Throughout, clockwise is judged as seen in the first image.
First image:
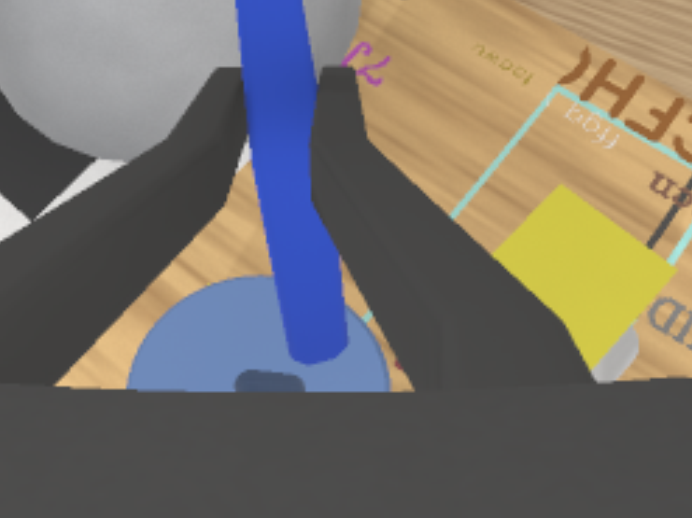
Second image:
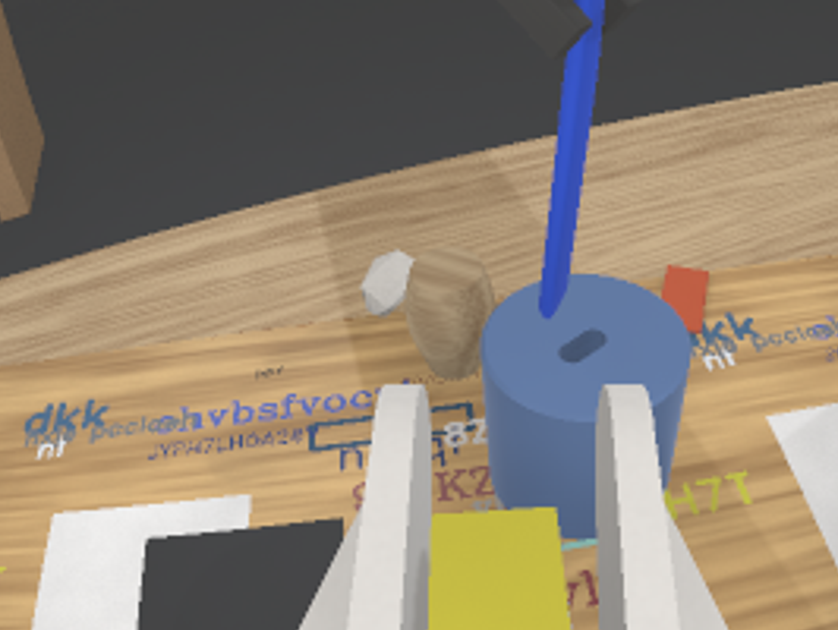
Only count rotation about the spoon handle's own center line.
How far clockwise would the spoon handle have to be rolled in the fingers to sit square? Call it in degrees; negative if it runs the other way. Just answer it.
+16

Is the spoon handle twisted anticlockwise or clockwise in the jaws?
Anticlockwise
